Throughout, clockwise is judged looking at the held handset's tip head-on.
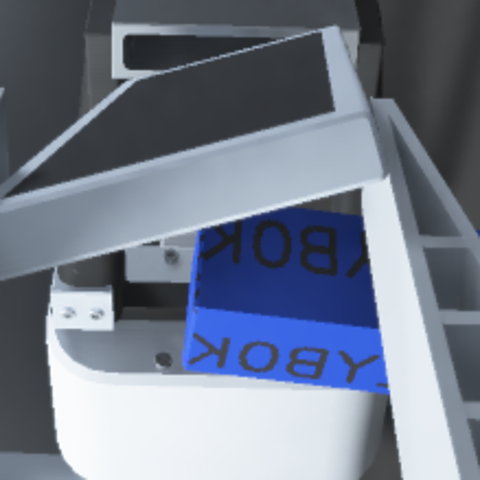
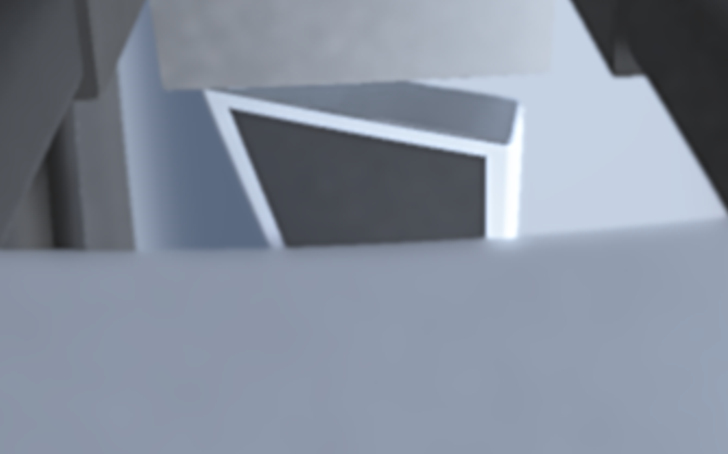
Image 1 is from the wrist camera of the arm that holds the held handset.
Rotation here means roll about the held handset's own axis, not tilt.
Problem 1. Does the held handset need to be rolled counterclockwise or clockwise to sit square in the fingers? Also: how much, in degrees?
Counterclockwise, 17.0 degrees
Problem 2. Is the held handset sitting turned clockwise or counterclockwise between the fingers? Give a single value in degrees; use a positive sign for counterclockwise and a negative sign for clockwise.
-17.0
